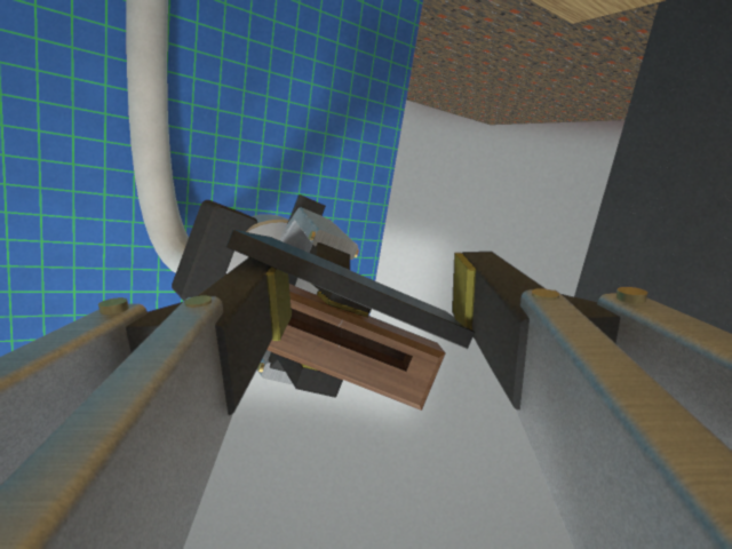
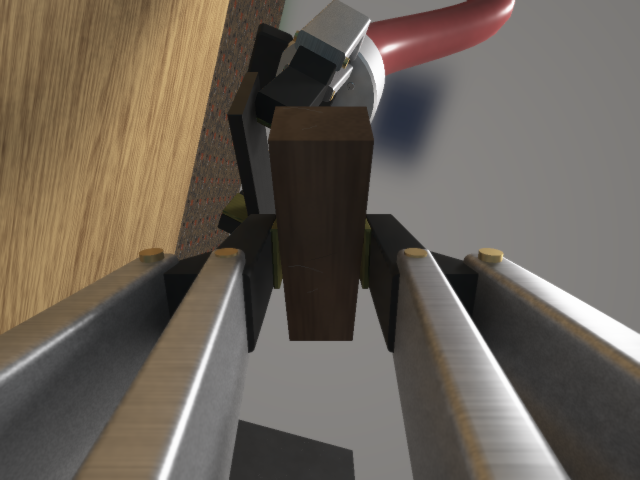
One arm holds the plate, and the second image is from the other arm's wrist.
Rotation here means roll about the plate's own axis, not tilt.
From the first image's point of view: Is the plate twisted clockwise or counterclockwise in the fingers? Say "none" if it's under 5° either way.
Clockwise
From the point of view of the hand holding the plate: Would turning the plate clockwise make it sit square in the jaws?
No
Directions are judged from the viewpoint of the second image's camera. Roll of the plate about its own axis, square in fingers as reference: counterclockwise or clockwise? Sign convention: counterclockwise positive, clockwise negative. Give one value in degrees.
24.3
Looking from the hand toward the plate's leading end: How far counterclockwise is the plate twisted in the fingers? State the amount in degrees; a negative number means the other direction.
-24.3
